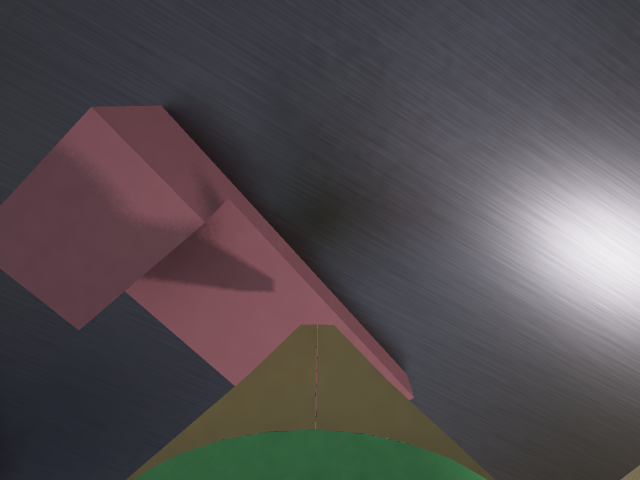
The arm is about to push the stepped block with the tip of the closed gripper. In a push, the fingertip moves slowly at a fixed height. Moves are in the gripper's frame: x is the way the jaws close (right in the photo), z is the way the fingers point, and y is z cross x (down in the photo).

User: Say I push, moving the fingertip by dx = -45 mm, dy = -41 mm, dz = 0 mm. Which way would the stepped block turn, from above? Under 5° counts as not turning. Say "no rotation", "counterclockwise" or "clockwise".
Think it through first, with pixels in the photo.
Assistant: The push goes from (317, 329) to (155, 199).
In the photo, it goes mostly left.
The center of mass is at (213, 283). Projected to the push's height, it's at (198, 309).
The push's line passes above the center of mass.
Pushing left, above the center of mass, turns it counterclockwise.
Answer: counterclockwise
